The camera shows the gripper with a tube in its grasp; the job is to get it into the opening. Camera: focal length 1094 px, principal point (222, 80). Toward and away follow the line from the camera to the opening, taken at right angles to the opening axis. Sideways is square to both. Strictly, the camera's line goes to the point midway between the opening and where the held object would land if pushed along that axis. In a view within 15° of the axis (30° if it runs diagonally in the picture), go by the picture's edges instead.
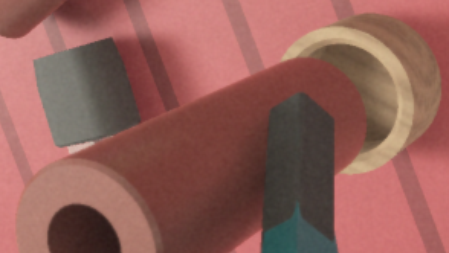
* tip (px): (308, 118)
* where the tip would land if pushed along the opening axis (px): (348, 95)
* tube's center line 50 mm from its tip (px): (134, 217)
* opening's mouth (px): (340, 101)

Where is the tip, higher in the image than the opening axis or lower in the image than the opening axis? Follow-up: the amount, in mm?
higher, 0.3 mm
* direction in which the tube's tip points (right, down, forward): [0.46, -0.20, 0.86]

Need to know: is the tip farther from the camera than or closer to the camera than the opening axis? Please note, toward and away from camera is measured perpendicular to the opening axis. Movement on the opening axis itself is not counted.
closer

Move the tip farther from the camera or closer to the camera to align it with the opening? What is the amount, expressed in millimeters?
farther, 1.7 mm
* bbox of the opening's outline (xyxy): [288, 44, 396, 156]

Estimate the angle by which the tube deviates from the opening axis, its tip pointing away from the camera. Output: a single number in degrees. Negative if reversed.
0
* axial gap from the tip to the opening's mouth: 16.6 mm
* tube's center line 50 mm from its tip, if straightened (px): (132, 219)
